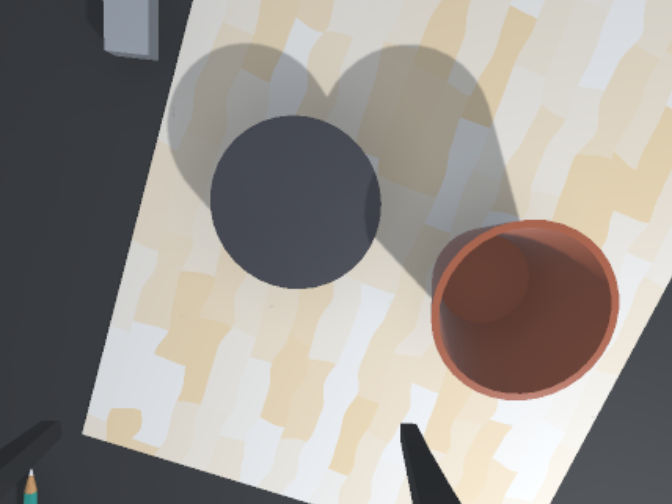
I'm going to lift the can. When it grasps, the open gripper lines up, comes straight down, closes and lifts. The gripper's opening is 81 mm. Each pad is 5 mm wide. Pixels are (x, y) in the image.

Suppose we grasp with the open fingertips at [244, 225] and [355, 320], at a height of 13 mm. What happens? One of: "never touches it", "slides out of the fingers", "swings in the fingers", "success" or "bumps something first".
bumps something first
